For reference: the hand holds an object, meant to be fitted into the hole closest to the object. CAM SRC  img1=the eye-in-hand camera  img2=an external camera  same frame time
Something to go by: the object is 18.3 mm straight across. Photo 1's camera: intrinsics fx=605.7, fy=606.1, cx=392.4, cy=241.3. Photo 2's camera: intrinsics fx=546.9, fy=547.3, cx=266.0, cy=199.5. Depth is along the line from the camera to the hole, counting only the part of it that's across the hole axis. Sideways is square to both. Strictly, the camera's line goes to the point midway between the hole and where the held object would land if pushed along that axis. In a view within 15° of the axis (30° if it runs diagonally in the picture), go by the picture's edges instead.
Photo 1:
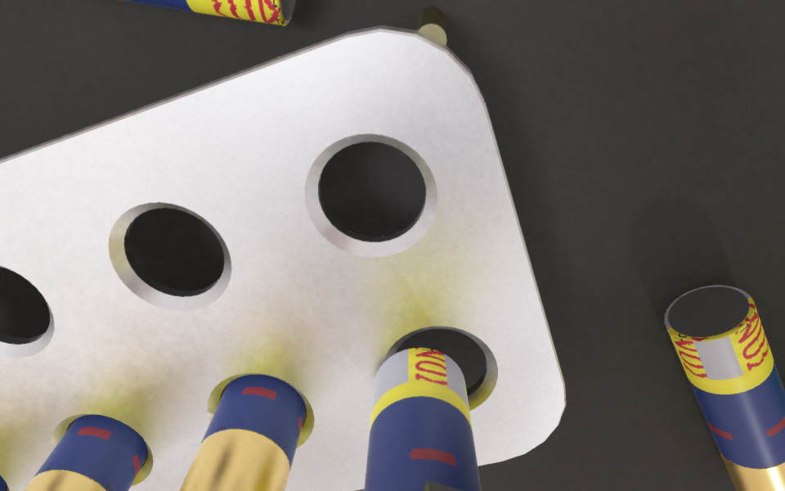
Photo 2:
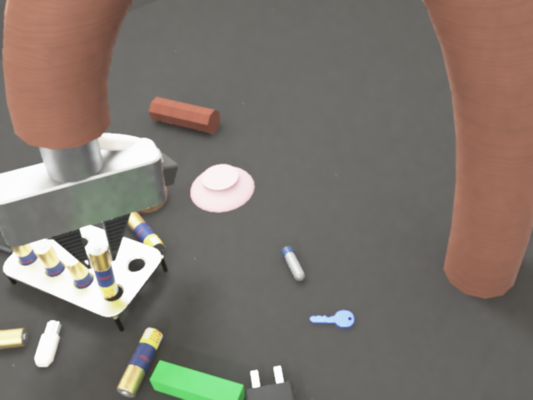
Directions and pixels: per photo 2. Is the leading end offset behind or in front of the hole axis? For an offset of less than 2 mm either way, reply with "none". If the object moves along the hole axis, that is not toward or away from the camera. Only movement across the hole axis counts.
behind
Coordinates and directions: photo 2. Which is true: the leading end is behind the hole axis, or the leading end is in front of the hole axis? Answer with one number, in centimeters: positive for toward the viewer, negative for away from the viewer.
-0.33
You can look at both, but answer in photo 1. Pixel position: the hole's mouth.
x=439, y=373
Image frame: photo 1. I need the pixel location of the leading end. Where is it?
x=419, y=386
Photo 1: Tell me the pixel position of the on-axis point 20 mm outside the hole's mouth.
x=440, y=449
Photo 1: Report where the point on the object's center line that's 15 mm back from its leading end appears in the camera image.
x=420, y=435
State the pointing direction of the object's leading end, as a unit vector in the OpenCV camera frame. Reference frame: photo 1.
[0.03, -0.35, 0.94]
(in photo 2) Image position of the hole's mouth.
x=113, y=292
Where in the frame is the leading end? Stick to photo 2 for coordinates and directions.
x=109, y=291
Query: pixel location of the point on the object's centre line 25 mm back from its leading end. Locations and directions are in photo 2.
x=104, y=275
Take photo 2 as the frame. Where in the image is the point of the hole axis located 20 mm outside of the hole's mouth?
x=107, y=280
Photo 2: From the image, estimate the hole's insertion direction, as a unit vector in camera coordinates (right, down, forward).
[0.09, 0.70, 0.71]
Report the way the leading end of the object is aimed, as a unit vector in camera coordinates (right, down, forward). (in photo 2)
[-0.02, 0.74, 0.67]
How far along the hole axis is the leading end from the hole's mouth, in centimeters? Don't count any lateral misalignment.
0.12 cm
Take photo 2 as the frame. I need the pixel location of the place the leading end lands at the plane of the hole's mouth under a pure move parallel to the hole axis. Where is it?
x=109, y=291
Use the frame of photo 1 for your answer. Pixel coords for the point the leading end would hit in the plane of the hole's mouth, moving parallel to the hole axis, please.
x=419, y=382
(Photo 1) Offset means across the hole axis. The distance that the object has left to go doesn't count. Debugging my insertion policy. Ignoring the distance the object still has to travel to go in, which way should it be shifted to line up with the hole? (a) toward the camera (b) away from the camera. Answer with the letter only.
a
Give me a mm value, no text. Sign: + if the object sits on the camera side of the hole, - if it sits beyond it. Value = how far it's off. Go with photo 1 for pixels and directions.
-2.4
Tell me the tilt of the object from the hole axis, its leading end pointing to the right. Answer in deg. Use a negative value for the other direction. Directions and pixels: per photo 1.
-2.1
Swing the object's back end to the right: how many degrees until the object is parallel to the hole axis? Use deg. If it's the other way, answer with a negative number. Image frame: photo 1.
-2.1
